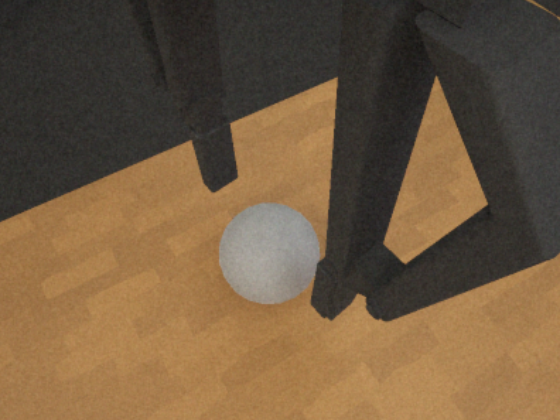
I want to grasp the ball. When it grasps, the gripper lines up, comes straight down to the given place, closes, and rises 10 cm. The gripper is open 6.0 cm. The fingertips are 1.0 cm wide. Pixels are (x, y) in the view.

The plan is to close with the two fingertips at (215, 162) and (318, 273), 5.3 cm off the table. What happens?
The fingers miss it, and close on air.
